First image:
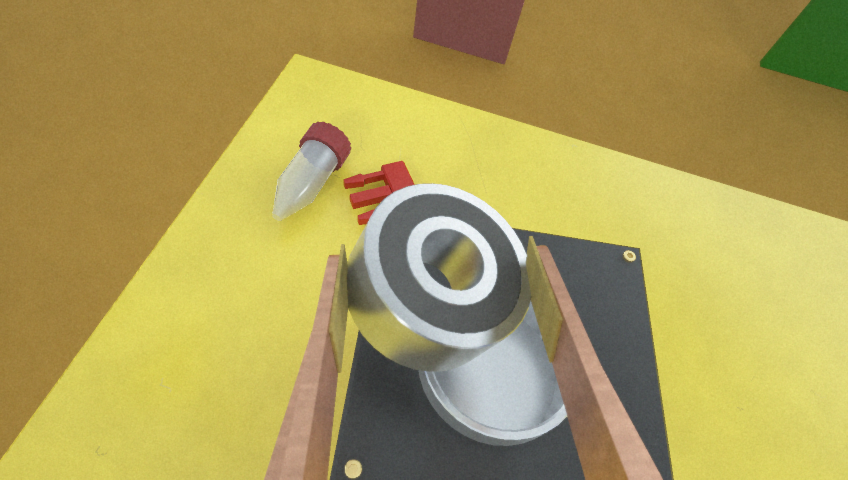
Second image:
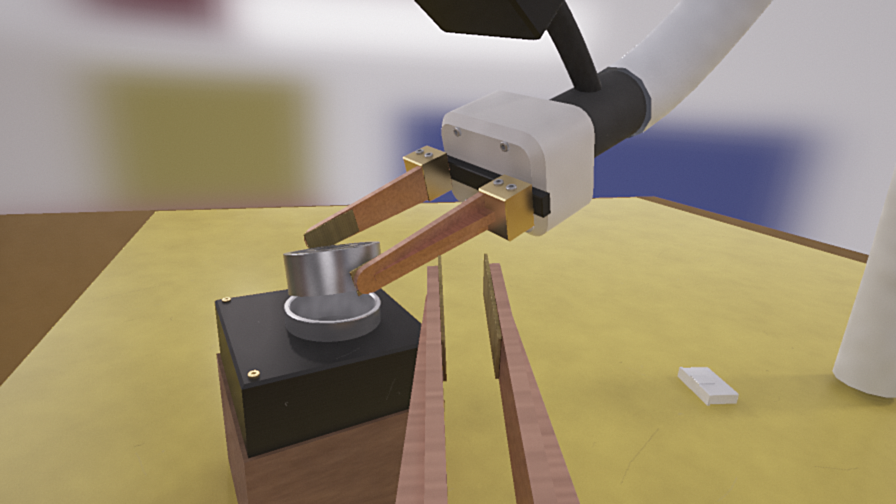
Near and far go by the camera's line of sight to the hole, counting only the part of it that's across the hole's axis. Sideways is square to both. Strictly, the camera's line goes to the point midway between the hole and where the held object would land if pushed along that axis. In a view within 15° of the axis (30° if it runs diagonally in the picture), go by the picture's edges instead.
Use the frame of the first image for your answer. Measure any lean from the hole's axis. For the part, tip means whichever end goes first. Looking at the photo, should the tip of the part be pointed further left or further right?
It should be pointed further right.
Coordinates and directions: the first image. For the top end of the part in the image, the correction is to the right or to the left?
left
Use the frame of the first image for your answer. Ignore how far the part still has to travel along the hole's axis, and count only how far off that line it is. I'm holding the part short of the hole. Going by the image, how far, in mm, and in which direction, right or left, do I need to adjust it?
25.5 mm, right
